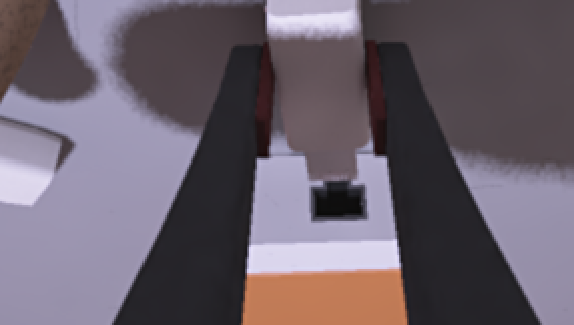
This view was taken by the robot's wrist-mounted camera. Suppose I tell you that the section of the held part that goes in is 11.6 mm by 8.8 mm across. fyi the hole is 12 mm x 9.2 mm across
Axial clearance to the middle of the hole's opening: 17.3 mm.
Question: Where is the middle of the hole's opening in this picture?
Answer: (338, 202)
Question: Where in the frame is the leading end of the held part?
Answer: (333, 168)
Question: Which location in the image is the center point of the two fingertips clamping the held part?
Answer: (320, 58)
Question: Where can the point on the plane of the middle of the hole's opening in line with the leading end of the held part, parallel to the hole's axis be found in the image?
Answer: (333, 202)
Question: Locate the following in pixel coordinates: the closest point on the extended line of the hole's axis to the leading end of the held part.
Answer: (339, 168)
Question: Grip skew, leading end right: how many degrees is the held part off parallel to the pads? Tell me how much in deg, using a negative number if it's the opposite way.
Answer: 4
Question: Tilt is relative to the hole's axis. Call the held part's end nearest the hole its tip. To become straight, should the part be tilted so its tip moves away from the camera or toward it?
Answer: It should be tilted so its tip moves away from the camera.
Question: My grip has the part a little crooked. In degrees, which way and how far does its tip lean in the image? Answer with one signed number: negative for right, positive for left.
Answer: -4°
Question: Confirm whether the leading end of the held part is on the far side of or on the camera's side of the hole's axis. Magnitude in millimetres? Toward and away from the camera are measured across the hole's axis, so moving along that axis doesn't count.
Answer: 0 mm
